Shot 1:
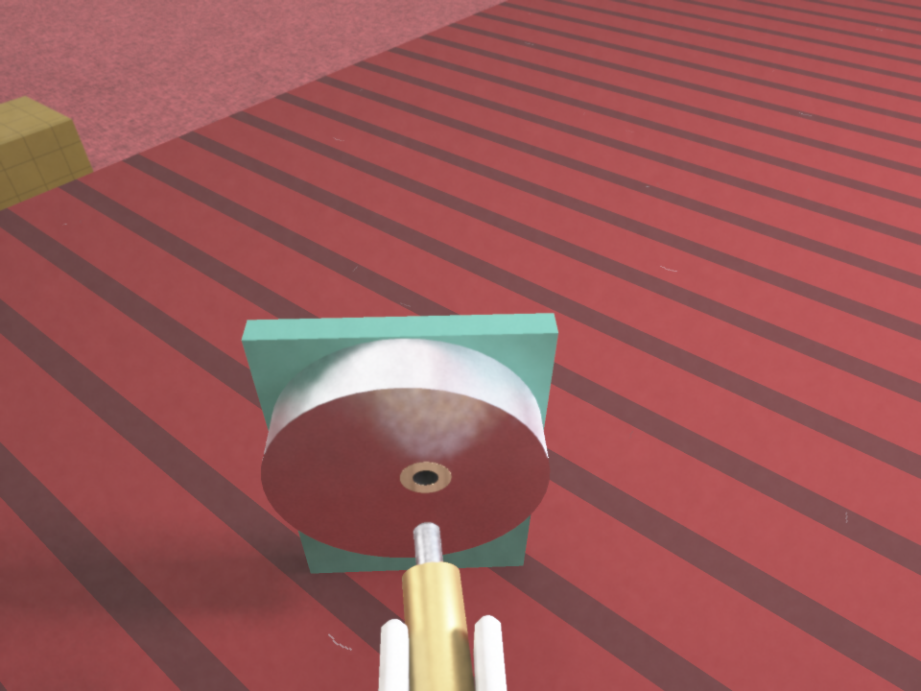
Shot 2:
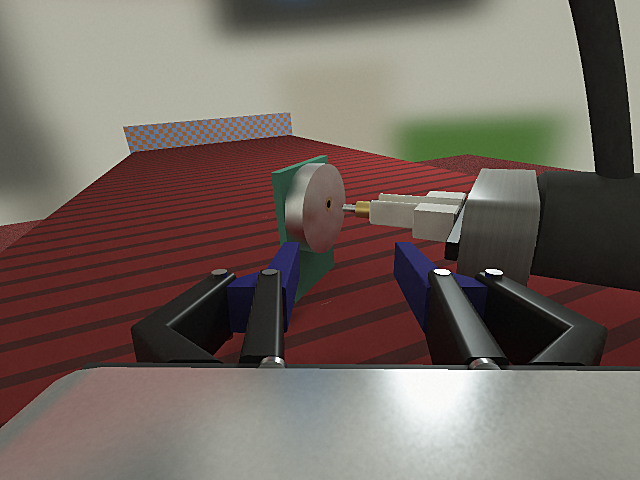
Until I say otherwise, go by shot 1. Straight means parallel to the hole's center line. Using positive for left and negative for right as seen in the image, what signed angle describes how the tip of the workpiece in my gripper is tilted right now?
5°

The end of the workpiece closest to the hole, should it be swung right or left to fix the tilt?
It should be swung right.

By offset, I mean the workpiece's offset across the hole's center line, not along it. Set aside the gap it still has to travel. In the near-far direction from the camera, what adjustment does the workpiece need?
Move it nearer the camera.
